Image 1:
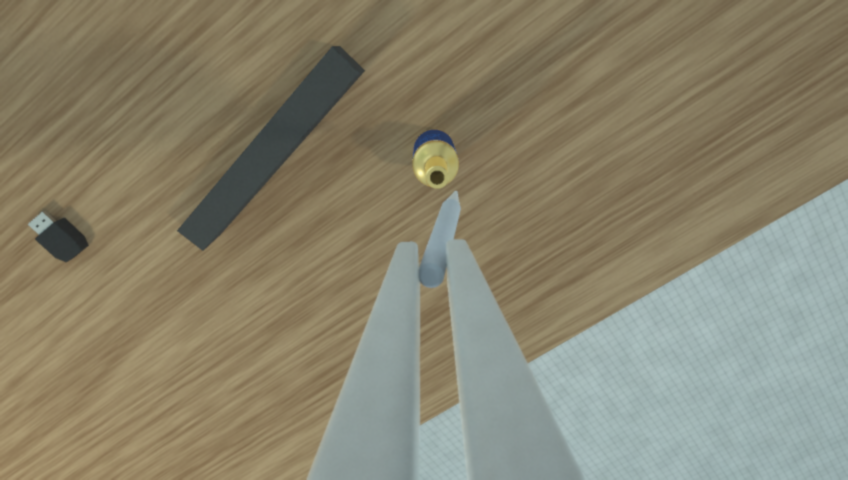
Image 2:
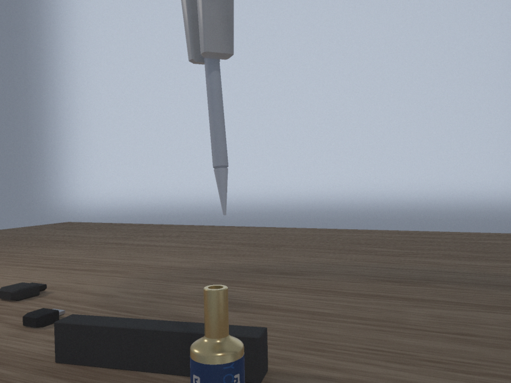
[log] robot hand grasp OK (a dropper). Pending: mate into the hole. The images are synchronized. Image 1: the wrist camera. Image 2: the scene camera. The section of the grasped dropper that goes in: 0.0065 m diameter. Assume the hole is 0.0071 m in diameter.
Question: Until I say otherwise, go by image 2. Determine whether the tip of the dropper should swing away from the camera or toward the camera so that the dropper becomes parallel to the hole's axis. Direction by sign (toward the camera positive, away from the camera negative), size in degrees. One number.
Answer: -8
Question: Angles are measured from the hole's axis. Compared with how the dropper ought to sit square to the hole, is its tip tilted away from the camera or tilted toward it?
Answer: Toward it
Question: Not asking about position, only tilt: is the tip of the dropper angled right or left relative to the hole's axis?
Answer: right
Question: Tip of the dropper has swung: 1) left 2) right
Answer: 2
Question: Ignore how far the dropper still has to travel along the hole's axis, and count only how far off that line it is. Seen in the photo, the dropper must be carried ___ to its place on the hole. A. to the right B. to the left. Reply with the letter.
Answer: B
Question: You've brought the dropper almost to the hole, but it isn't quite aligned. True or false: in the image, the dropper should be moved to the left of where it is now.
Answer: True
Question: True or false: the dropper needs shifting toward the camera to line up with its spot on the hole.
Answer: False
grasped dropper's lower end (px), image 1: [455, 192]
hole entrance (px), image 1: [437, 177]
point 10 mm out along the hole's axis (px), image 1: [437, 183]
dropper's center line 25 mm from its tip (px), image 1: [450, 211]
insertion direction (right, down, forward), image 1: [-0.01, -0.38, 0.93]
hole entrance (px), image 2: [215, 287]
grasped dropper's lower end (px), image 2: [224, 215]
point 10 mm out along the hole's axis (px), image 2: [215, 265]
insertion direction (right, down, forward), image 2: [0.02, 1.00, 0.02]
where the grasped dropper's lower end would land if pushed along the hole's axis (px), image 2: [226, 289]
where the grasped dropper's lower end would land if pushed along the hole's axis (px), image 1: [451, 173]
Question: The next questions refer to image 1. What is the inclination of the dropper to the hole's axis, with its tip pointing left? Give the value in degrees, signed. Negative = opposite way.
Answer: -8
